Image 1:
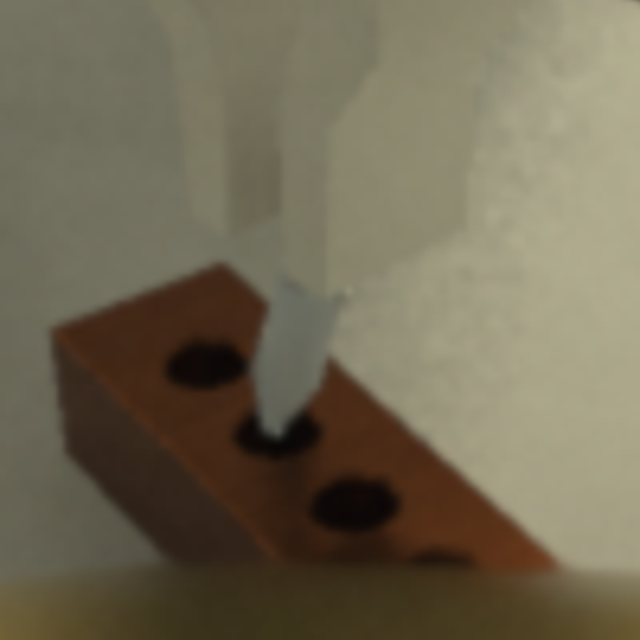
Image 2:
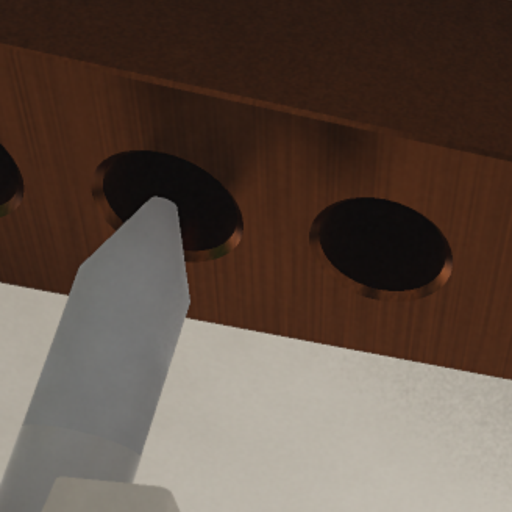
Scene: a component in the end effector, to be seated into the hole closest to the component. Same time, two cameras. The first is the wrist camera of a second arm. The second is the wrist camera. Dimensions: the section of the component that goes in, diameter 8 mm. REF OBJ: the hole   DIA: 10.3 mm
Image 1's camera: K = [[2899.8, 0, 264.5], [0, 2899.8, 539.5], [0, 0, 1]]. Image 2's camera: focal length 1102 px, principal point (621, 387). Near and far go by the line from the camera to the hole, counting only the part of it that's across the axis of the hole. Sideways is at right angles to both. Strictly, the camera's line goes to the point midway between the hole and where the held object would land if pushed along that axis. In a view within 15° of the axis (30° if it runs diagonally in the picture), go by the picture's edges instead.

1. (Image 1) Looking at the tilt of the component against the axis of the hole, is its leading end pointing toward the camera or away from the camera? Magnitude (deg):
Toward, 8°

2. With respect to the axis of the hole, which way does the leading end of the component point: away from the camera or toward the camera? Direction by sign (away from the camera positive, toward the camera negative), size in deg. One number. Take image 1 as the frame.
-8

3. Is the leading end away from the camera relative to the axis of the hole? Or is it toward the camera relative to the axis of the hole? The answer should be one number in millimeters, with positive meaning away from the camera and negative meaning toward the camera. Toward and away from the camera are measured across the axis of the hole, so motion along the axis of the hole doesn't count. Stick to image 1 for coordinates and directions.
-0.6

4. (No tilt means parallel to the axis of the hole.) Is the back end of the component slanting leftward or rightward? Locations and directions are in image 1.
It slants rightward.
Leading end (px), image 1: (270, 429)
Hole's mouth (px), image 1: (277, 429)
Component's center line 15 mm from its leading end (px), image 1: (302, 318)
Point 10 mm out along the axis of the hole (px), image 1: (272, 361)
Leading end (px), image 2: (163, 203)
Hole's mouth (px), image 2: (168, 208)
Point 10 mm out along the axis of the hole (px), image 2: (124, 301)
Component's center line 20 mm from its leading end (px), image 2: (80, 447)
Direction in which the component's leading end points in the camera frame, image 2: [0.15, -0.93, 0.35]
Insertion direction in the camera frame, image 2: [0.06, -0.77, 0.63]
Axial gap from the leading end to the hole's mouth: 0.5 mm
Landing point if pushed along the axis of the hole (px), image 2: (165, 199)
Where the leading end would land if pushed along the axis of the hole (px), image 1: (271, 432)
